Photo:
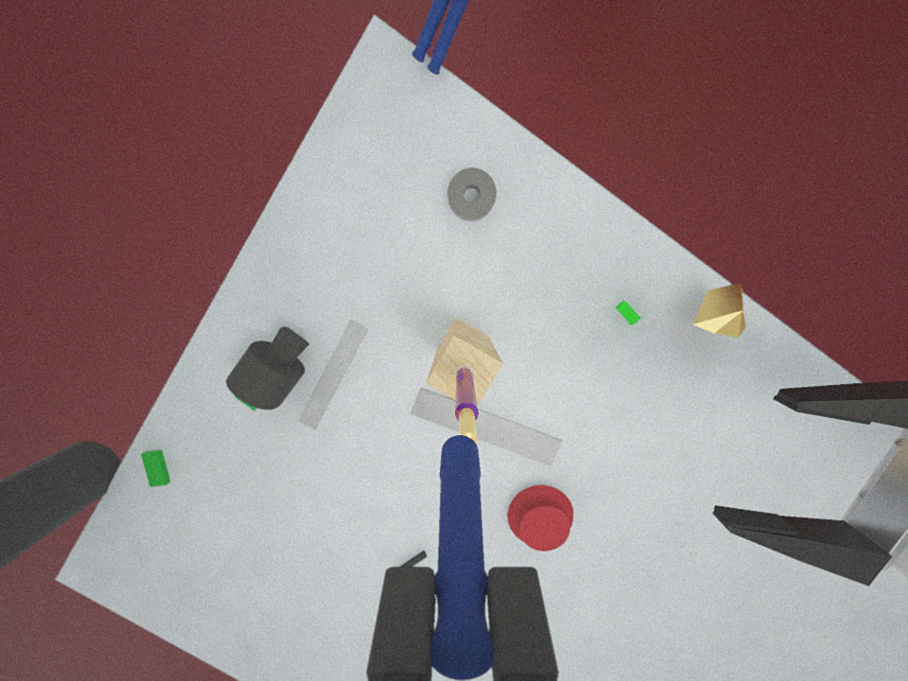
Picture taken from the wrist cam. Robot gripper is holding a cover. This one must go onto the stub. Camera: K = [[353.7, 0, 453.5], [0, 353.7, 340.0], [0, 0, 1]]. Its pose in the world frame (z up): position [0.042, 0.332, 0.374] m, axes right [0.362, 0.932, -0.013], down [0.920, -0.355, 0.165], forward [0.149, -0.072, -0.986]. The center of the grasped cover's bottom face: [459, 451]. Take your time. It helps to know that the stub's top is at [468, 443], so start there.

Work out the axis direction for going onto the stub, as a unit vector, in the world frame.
[0.00, 0.00, -1.00]

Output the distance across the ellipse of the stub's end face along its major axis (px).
11 px

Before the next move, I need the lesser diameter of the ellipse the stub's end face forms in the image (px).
10 px

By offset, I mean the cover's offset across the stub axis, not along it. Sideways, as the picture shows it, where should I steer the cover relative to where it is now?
Further right

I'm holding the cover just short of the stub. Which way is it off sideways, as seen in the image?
Left.

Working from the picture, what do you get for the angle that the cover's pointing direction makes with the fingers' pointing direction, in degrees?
9 degrees

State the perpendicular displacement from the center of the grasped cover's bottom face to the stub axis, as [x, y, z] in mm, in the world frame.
[2.7, 2.7, 0.0]

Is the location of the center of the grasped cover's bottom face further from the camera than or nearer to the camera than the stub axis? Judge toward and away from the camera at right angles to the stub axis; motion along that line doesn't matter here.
nearer

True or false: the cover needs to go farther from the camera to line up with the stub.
True

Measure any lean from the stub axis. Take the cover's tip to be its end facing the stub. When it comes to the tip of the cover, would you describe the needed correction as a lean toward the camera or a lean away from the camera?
Away

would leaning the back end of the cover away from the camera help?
no

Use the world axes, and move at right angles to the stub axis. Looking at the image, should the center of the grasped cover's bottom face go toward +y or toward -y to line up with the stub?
+y

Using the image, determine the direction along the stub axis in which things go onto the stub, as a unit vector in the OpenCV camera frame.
[0.01, -0.17, 0.99]

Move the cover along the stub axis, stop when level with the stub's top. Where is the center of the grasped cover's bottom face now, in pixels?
[459, 439]

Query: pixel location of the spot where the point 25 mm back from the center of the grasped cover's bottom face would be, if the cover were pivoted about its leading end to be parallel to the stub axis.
[460, 489]

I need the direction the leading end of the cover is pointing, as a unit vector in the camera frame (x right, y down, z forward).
[0.01, -0.24, 0.97]
